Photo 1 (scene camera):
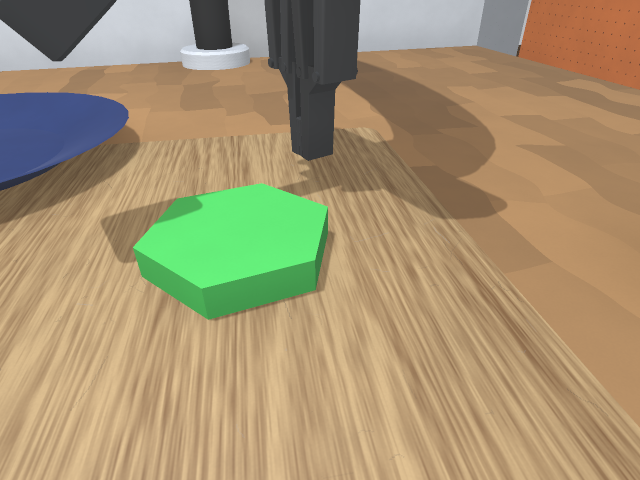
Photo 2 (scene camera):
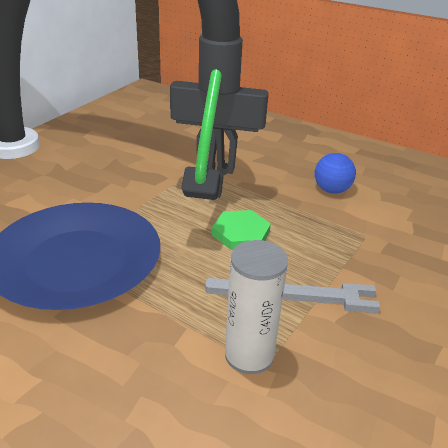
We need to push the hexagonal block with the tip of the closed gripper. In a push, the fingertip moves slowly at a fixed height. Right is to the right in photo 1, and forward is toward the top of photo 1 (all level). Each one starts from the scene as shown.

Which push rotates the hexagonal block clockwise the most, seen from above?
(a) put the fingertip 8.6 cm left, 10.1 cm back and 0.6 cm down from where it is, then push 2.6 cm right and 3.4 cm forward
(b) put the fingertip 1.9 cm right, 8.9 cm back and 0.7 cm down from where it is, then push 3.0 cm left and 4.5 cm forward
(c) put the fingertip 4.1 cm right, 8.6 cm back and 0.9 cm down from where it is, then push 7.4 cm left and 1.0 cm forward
(a)
